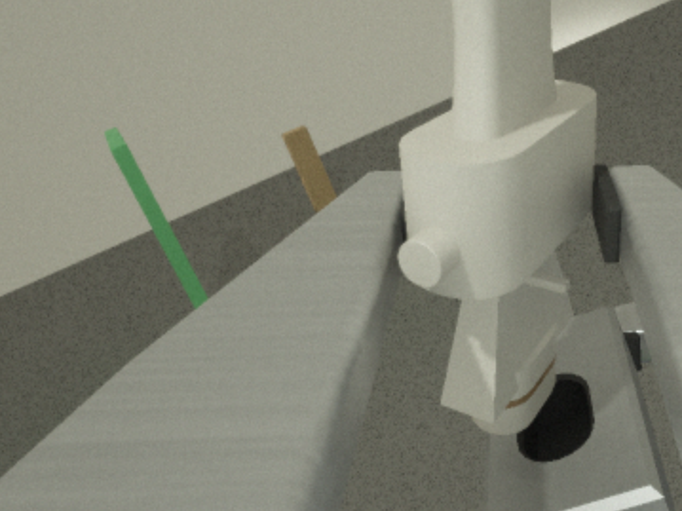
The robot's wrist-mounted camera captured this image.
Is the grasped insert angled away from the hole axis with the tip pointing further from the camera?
yes

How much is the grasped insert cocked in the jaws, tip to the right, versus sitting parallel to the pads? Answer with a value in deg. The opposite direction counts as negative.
0

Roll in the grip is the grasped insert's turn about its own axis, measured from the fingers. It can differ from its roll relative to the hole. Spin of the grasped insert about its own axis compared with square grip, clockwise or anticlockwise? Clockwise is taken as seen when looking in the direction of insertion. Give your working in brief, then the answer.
Across its tip, its midline runs from (487, 388) to (541, 407)
Square in the fingers, that would run from (483, 398) to (544, 396)
So it's rolled about 28° clockwise
Final answer: clockwise

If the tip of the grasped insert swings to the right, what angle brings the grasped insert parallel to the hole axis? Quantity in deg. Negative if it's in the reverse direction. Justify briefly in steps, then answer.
Tip at (514, 397)
50 mm back along its center line: (507, 102)
If it were straight, that would be at (390, 117)
The difference has a component of 110.8 px to the right
At about 7.35 px/mm, that's 110.8 / 7.35 = 15.1 mm
Its back end leans asin(15.1 / 50) = 18° that way, so its tip points to the left
Final answer: 18

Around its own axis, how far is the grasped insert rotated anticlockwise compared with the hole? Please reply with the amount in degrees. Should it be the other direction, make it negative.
-28

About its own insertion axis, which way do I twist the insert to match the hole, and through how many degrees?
Counterclockwise, through 28 degrees.

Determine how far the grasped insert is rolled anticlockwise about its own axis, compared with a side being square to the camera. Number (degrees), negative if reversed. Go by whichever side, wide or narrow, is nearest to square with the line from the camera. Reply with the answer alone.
-29

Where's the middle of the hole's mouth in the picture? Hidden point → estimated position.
(554, 414)

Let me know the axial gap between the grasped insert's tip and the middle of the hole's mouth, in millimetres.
5.3

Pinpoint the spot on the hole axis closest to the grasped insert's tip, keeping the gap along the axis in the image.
(543, 389)

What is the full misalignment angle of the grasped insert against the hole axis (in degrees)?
19
